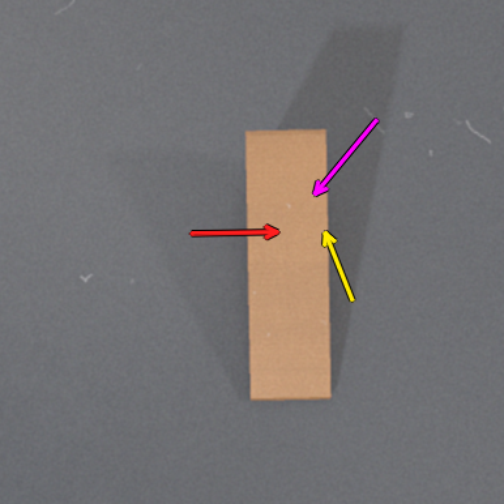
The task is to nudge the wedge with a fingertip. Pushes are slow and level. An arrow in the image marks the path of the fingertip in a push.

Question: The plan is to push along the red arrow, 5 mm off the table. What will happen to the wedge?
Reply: It slides, and turns clockwise by about 20° (seen from above).

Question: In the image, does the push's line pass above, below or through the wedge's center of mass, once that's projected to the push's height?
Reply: Above it

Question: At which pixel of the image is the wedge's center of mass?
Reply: (286, 240)

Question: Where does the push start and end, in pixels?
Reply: From (192, 233) to (276, 231)
